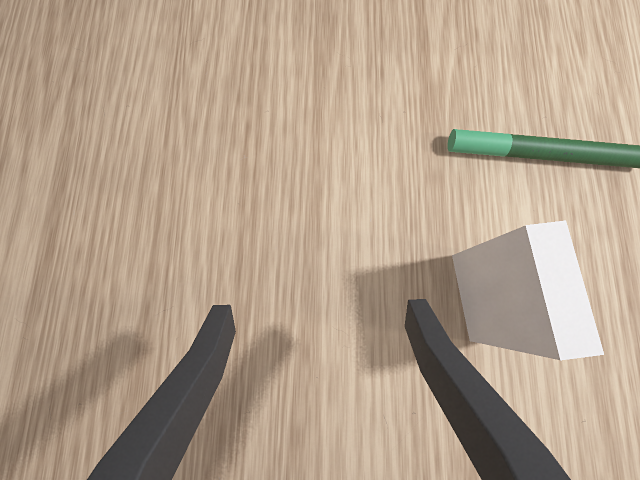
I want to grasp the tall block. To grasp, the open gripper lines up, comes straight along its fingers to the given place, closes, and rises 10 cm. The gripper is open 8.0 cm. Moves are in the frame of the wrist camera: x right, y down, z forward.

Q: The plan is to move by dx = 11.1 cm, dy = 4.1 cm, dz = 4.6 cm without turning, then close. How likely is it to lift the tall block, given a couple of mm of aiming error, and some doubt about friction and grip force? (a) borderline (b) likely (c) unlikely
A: c

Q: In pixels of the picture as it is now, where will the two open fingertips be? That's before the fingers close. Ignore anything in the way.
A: (438, 367) and (570, 363)

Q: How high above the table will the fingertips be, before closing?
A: 2.1 cm
